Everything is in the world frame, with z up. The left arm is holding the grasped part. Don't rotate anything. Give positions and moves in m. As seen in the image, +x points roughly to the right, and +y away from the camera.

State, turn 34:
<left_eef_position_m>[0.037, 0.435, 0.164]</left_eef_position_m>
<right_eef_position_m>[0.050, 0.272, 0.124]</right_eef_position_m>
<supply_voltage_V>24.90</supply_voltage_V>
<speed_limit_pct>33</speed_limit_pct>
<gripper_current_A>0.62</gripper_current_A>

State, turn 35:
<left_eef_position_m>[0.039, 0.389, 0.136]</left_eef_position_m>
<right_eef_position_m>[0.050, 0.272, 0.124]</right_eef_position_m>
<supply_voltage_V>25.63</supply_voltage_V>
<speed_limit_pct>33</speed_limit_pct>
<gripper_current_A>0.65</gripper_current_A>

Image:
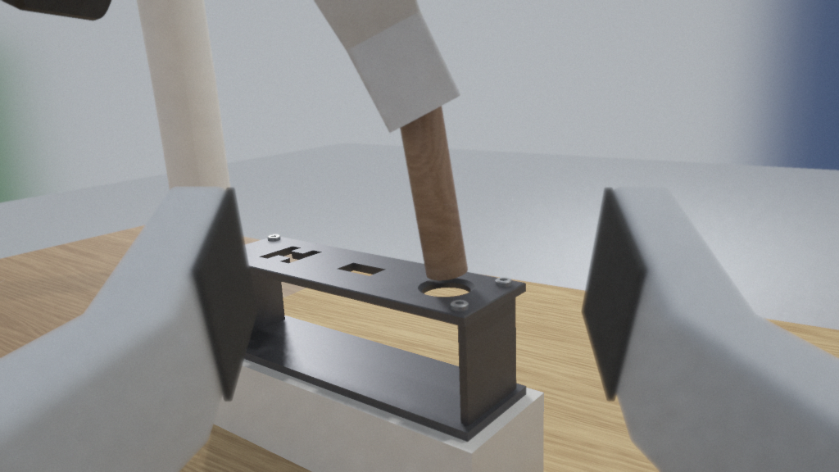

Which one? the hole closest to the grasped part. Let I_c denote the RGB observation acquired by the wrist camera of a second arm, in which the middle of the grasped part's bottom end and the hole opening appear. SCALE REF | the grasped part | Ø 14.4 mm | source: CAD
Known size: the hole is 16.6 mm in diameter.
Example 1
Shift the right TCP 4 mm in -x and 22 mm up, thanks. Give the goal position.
[0.046, 0.272, 0.146]
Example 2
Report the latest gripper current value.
0.65 A
